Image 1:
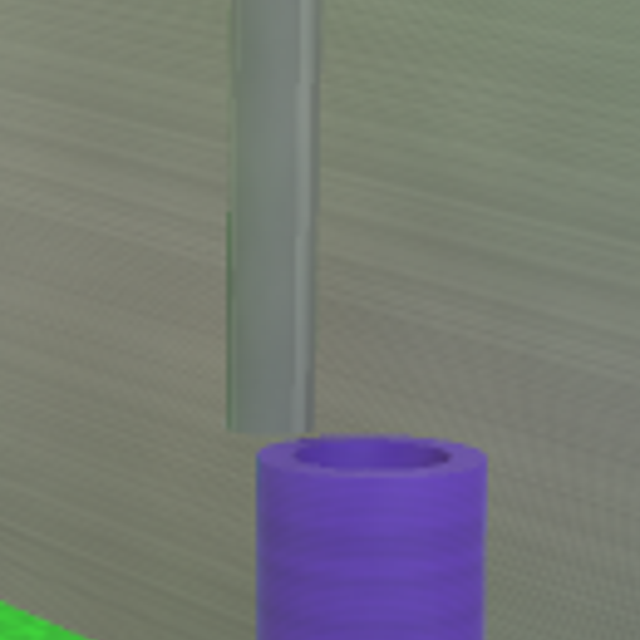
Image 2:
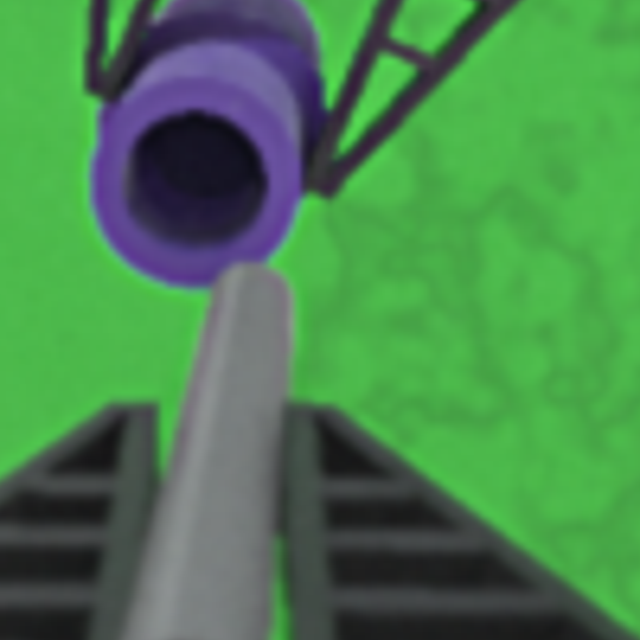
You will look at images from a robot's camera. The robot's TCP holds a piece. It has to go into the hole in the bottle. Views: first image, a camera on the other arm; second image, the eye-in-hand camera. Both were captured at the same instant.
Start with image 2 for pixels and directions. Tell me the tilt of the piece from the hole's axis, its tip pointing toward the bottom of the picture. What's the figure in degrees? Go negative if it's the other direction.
0
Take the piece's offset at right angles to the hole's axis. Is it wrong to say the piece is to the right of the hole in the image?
No
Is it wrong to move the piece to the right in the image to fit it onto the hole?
Yes
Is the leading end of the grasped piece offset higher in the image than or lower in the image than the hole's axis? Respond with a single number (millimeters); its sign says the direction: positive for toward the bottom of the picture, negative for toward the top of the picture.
8.7
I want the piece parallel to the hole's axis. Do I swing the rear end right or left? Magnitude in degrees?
Right, 1°
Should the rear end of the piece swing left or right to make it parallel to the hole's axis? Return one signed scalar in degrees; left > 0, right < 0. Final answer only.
-1
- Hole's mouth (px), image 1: [372, 455]
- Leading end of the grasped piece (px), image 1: [270, 428]
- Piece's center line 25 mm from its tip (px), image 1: [275, 67]
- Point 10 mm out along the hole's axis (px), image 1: [374, 306]
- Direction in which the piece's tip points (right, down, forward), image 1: [-0.02, 0.99, 0.12]
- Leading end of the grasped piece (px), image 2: [252, 306]
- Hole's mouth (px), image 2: [194, 183]
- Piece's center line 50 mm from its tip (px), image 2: [221, 491]
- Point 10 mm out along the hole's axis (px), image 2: [188, 202]
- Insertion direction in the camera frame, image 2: [0.04, 0.02, 1.00]
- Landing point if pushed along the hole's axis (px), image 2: [252, 304]
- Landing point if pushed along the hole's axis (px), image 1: [270, 437]
